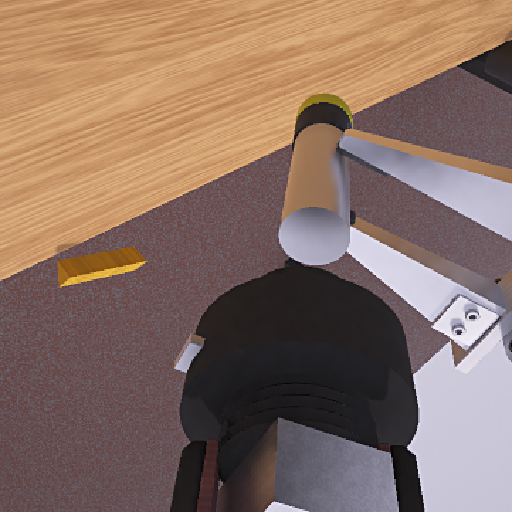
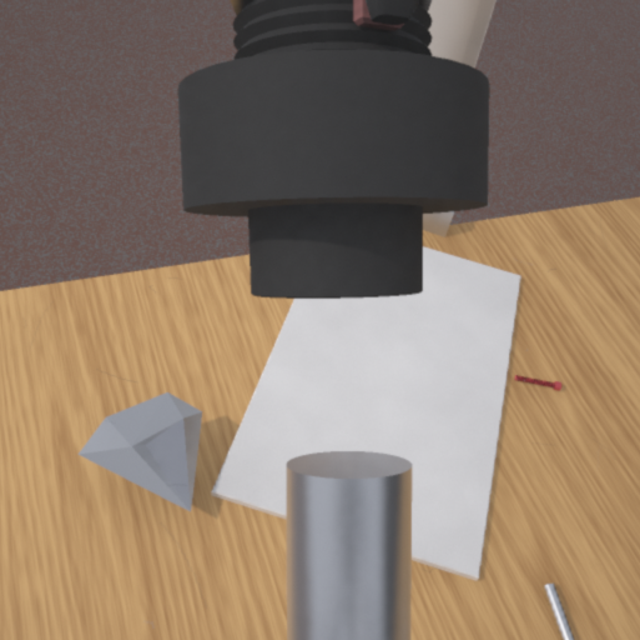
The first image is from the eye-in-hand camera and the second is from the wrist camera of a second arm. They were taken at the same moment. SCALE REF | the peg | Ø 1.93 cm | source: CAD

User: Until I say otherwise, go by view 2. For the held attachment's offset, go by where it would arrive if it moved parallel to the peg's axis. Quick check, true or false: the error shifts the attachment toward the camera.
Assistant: False

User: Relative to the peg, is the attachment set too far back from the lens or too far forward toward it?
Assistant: Too far back from the lens, 1.2 mm.

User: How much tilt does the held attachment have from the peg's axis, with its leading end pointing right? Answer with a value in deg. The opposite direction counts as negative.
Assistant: 0.9

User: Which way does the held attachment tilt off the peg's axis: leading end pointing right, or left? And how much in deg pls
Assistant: 0.9 degrees right
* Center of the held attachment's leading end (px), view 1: (300, 307)
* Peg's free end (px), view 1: (314, 237)
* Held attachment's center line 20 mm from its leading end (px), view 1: (299, 380)
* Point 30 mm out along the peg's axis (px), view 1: (307, 316)
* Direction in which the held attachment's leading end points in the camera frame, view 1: [0.03, -0.55, 0.83]
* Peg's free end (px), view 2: (349, 463)
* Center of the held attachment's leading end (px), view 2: (336, 293)
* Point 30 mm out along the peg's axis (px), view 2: (349, 266)
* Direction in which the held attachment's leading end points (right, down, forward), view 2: [0.02, 0.99, 0.14]
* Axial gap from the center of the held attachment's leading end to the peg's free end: 26.0 mm
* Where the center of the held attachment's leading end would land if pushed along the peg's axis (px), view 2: (336, 462)
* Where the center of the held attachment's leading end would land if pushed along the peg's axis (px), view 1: (307, 240)

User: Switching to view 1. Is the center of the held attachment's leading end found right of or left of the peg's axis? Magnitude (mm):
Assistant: 1.9 mm left

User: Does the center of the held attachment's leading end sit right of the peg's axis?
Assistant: No
